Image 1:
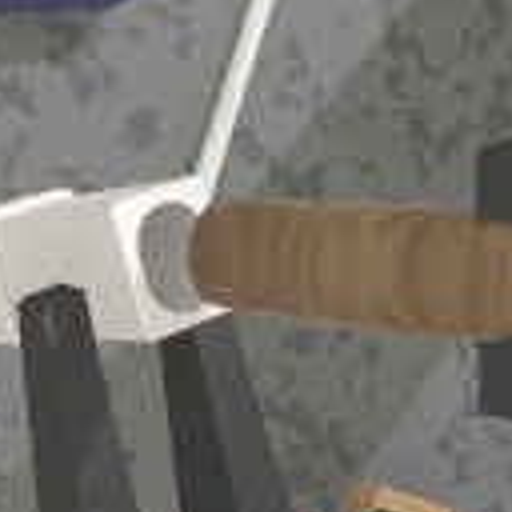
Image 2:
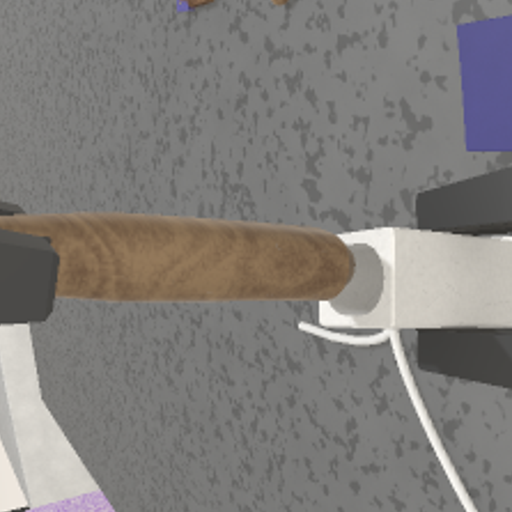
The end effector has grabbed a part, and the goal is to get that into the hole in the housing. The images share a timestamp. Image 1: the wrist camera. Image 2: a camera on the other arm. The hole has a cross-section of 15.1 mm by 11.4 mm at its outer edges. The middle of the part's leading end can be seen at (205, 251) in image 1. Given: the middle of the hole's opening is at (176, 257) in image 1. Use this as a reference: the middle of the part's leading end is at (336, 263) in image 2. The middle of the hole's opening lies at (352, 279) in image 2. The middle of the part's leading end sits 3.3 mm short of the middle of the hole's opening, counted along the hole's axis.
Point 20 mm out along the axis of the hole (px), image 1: (274, 251)
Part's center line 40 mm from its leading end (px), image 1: (438, 272)
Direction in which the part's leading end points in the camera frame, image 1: [-0.54, -0.12, 0.84]
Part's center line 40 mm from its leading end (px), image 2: (95, 255)
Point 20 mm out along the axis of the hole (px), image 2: (243, 276)
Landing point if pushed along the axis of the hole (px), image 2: (352, 264)
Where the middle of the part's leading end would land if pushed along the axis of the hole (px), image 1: (191, 252)
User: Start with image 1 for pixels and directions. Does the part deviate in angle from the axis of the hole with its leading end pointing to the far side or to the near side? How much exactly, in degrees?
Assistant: Near side, 0.6 degrees
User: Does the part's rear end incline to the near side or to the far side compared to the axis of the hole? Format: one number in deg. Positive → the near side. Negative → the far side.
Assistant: -0.6
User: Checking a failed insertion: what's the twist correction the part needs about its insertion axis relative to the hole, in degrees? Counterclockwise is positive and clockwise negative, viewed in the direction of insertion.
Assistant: 18.9°
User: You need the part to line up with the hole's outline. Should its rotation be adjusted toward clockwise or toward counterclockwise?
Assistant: It should be adjusted toward counterclockwise.
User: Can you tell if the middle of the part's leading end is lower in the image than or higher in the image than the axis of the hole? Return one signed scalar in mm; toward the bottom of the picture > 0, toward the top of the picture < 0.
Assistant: -0.5
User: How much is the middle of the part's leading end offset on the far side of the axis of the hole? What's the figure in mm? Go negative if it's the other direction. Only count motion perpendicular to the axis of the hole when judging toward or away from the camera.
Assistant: 2.4
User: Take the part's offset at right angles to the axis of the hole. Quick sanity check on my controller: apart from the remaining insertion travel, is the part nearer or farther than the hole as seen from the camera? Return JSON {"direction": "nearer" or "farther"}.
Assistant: {"direction": "farther"}
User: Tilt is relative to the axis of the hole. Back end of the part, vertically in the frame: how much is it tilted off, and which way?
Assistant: 5.3°, down
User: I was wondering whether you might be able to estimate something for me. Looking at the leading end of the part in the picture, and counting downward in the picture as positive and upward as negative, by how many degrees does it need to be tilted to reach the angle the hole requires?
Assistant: +5.3°
